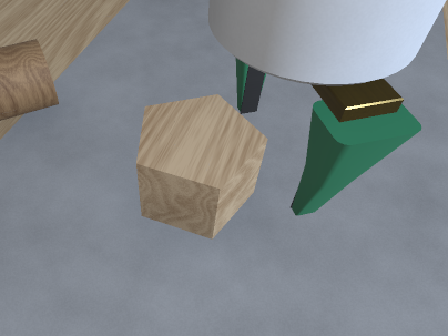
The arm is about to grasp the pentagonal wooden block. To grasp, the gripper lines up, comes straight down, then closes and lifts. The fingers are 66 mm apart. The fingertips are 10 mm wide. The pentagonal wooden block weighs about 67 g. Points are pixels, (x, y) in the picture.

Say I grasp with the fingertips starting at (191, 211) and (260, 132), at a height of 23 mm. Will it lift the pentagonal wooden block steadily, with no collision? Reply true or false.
true
